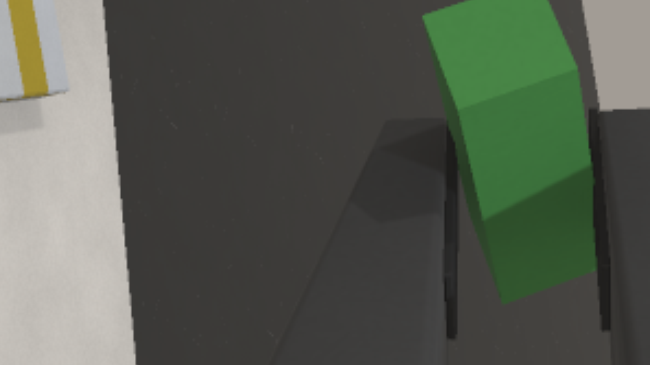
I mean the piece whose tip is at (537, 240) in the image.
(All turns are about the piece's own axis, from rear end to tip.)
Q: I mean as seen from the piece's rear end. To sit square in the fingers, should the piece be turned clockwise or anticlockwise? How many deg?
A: clockwise, 17°
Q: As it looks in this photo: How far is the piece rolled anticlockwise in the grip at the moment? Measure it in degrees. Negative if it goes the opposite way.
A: 17
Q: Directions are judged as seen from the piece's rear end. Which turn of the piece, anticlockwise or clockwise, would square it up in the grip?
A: clockwise
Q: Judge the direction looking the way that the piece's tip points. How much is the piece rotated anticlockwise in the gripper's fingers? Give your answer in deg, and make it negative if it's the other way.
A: 17
